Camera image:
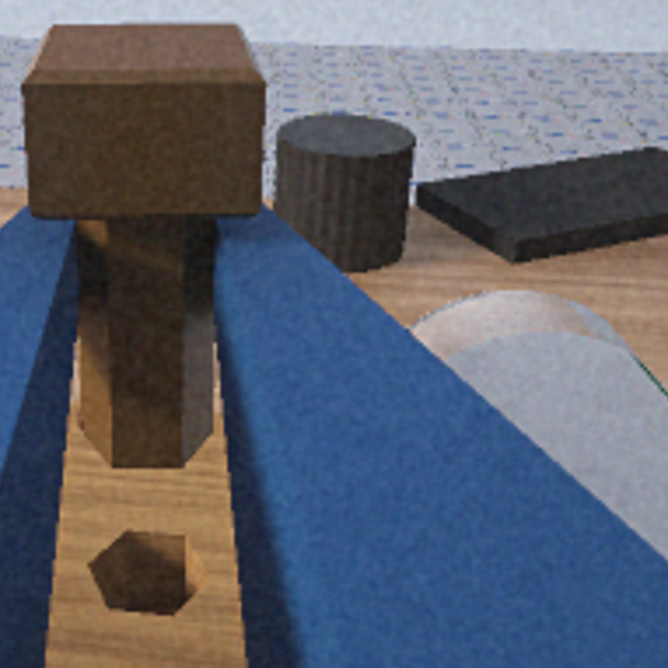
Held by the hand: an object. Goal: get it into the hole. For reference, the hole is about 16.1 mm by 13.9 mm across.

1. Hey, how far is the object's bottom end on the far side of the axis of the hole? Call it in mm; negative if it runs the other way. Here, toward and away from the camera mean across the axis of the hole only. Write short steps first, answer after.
Lower end at (147, 432), hole at (148, 570)
Gap along the axis ≈ 21.5 mm
Pushed straight in, it lands at (148, 571)
Its miss has a component of 0.3 px to the near side
Scale that way ≈ 5.78 px/mm
Offset = 0.3 / 5.78 = 0.1 mm
Answer: -0.1
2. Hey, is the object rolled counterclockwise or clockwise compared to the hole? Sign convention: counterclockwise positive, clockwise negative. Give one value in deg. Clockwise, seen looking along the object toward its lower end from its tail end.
8
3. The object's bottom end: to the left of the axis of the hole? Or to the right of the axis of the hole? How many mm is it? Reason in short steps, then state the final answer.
Lower end at (147, 432), hole at (148, 570)
Gap along the axis ≈ 21.5 mm
Pushed straight in, it lands at (148, 571)
Its miss has a component of 0.0 px left
Scale that way ≈ 7.78 px/mm
Offset = 0.0 / 7.78 = 0.0 mm
Answer: 0.0 mm
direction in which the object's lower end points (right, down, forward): [0.01, 0.92, 0.40]
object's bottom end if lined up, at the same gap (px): (147, 432)
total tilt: 0°
